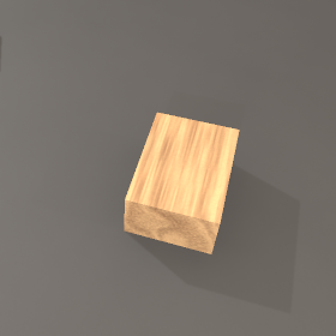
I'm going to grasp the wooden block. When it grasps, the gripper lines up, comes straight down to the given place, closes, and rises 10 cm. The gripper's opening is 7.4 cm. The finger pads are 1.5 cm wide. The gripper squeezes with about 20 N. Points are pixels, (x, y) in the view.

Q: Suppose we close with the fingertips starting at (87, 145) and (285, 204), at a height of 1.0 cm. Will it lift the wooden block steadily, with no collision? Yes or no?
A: Yes
